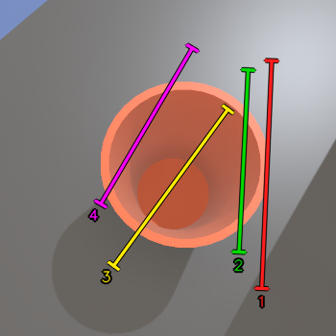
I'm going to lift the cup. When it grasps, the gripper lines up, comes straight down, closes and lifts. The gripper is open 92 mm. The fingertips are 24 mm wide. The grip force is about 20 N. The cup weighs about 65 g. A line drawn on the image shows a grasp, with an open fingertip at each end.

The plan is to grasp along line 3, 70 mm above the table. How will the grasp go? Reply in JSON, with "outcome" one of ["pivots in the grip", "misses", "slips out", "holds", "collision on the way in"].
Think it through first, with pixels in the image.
Open fingertips: (113, 265) and (227, 109)
Way in: clear.
The fingers overlap it by 35 mm from their tips.
Width at the pads: 66 mm
Once gripped, the pads press on it head-on.
Weight: about 65 g
Center of mass: (177, 181), 1 mm horizontally from the middle of where it's gripped
The pads can hold that.
Answer: {"outcome": "holds"}
